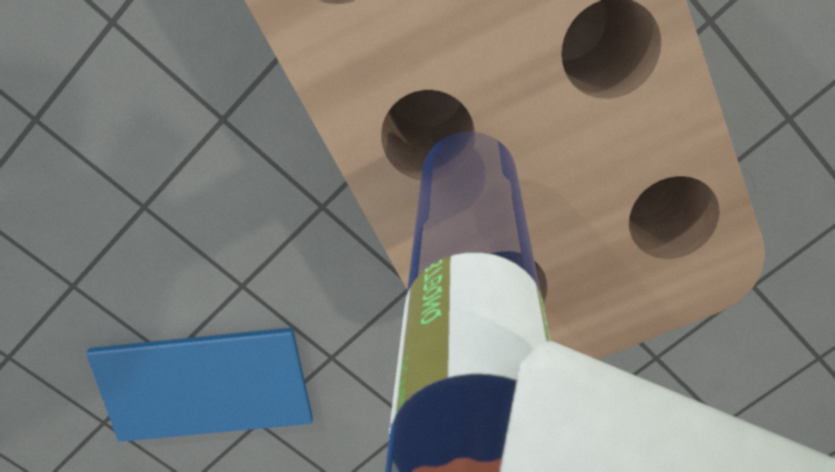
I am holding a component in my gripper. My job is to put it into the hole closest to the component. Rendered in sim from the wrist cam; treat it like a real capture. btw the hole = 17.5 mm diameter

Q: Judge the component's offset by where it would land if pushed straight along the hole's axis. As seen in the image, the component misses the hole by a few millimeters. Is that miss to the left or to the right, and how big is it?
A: To the right, 6.6 mm
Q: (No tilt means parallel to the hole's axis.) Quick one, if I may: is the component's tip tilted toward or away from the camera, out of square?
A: Toward
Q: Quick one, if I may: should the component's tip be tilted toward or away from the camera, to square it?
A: Away
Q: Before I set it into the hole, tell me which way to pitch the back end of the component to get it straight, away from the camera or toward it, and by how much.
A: Toward the camera by 3°
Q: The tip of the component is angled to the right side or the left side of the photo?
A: It is angled to the right side.
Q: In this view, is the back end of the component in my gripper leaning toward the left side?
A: Yes
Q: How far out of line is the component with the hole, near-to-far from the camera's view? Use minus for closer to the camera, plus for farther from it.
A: +6.0 mm
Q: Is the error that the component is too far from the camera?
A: Yes
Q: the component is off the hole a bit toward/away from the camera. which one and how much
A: away, 6.0 mm
